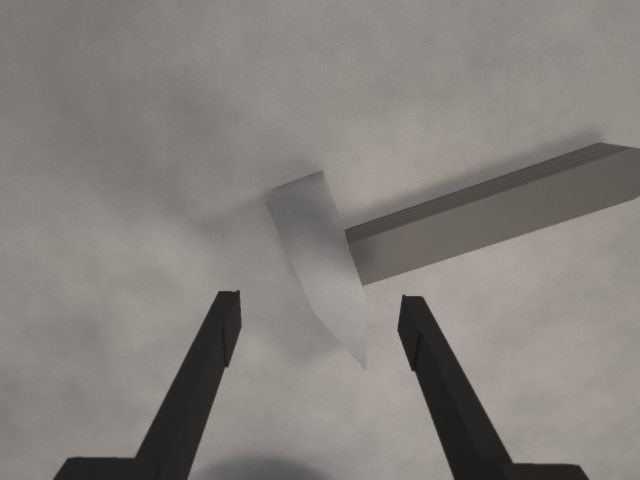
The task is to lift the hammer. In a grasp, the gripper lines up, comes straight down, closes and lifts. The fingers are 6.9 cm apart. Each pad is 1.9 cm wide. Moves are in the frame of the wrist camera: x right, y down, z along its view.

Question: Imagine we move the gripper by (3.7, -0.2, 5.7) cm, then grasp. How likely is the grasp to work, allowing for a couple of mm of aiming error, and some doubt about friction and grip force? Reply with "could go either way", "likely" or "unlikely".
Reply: unlikely
